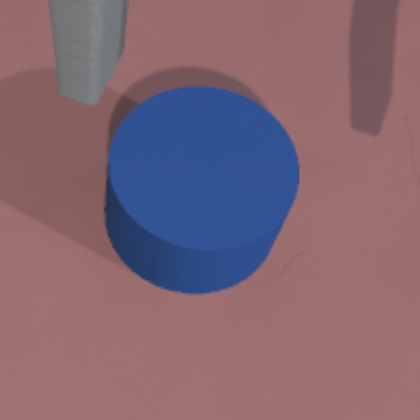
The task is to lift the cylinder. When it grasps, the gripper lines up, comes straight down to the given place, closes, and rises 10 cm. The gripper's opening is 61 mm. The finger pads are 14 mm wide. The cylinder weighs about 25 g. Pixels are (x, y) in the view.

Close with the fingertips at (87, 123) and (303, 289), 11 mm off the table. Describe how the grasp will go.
It's held firmly, and lifts cleanly.
